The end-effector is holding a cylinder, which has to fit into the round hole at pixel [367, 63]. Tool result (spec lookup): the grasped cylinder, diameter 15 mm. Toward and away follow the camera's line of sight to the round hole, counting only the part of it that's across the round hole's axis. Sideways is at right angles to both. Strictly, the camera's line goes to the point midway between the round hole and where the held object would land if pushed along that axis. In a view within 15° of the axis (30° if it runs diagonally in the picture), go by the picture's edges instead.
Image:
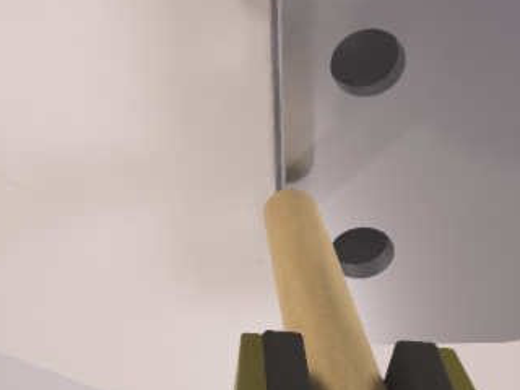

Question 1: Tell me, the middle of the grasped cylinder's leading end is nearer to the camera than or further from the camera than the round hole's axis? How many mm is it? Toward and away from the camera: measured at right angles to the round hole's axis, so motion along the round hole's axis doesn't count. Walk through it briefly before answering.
Tip at (290, 212), round hole at (367, 63)
Gap along the axis ≈ 7.2 mm
Pushed straight in, it lands at (287, 196)
Its miss has a component of 99.5 px further from the camera
Scale that way ≈ 3.29 px/mm
Offset = 99.5 / 3.29 = 30.2 mm
=> 30.2 mm further
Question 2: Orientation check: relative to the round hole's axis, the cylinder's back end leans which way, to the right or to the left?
right
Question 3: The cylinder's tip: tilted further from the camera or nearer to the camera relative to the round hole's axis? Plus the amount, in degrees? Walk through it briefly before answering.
Tip at (290, 212)
50 mm back along its center line: (327, 346)
If it were straight, that would be at (327, 373)
The difference has a component of 24.2 px nearer to the camera
At about 4.04 px/mm, that's 24.2 / 4.04 = 6.0 mm
Its back end leans asin(6.0 / 50) = 7° that way, so its tip points further from the camera
=> 7 deg further
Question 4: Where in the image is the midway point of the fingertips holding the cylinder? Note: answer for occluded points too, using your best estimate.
(337, 378)
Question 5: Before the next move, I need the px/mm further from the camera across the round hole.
3.6
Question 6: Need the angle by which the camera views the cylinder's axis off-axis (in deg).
30
